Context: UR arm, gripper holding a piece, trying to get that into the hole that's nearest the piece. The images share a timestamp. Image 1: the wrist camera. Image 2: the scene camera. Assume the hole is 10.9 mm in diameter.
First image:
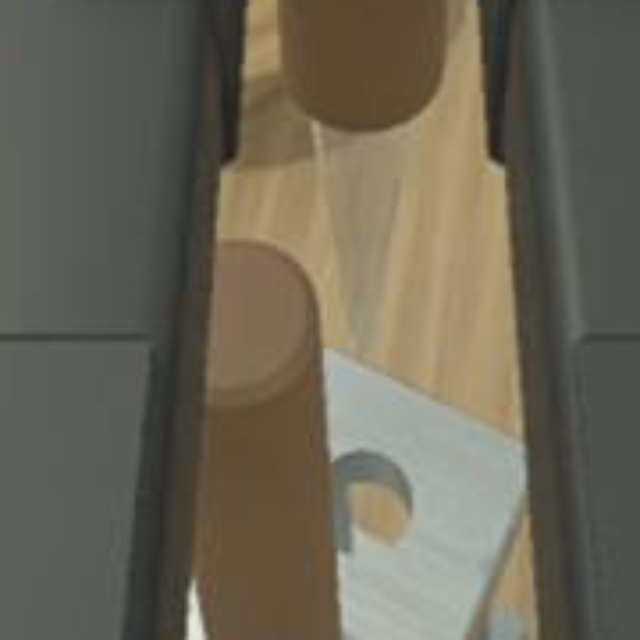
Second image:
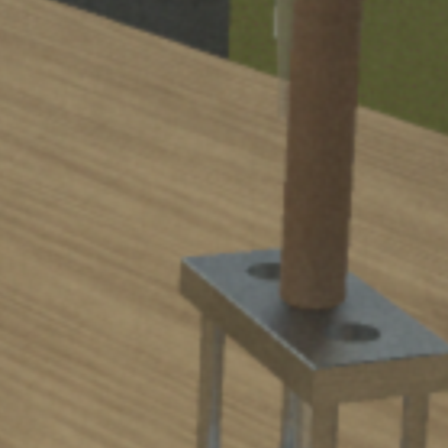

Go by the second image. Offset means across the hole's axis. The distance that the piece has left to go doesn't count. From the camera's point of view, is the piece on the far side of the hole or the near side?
The far side
